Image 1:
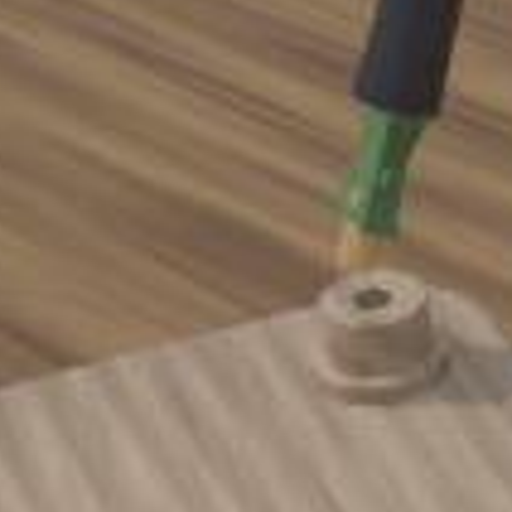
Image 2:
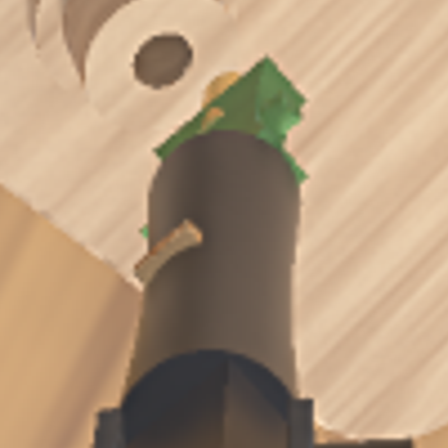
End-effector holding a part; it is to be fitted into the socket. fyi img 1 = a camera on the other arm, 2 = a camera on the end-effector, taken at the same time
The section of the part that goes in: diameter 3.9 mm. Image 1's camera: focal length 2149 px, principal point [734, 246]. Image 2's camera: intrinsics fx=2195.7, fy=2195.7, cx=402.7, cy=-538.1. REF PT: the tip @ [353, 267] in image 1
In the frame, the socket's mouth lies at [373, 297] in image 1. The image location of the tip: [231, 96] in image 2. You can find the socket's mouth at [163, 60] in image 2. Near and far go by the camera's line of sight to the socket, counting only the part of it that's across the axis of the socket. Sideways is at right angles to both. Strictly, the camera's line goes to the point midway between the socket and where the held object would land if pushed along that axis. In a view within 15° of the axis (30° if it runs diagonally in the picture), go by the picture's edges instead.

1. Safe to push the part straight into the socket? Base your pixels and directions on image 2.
No. Tilt the part's back end 11° right and 20° away from the camera, pivoting on its tip. Move the part 3 mm left and 1 mm towards the camera. Then guide it straight in.
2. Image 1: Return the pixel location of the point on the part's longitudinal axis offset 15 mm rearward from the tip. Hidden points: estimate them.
[388, 132]
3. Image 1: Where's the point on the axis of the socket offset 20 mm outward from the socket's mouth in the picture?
[350, 130]
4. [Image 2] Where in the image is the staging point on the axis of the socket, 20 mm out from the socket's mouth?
[250, 231]
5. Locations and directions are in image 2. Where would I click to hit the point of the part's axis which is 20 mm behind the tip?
[223, 217]
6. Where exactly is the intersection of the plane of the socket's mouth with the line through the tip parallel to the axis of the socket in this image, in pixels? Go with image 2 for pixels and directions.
[208, 52]
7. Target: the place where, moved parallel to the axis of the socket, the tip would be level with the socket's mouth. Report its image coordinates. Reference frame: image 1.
[360, 313]
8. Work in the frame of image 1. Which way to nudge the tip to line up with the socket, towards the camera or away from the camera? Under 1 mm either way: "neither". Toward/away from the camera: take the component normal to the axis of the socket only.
away
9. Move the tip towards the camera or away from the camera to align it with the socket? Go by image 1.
away
